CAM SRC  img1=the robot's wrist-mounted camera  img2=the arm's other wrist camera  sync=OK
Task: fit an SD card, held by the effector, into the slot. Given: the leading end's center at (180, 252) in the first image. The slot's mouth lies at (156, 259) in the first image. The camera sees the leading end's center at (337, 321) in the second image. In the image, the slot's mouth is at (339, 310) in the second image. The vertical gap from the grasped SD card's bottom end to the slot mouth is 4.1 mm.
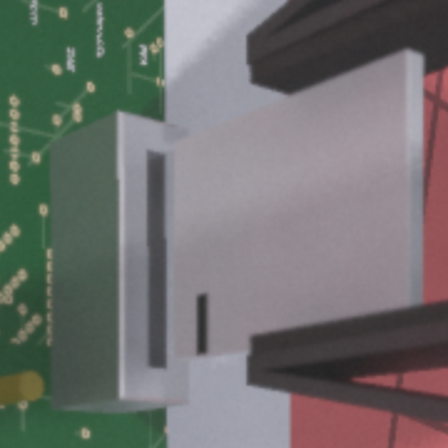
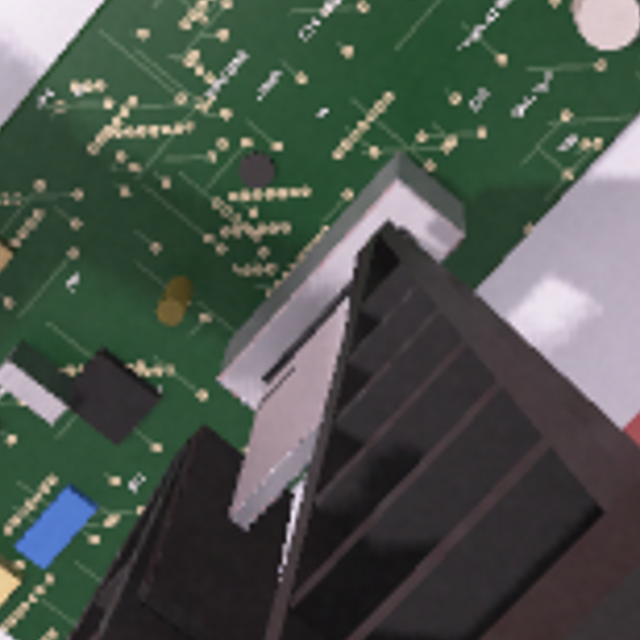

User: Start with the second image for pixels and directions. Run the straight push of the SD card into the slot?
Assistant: Yes. It's lined up and straight, so guide it straight in.
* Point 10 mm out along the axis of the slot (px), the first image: (216, 242)
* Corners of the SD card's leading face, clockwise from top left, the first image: (173, 142), (187, 145), (187, 361), (173, 359)
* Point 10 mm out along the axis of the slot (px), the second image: (334, 340)
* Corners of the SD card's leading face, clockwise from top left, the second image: (400, 238), (415, 250), (276, 402), (262, 391)
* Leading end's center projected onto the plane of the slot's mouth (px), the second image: (339, 309)
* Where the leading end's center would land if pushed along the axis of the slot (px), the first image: (156, 259)
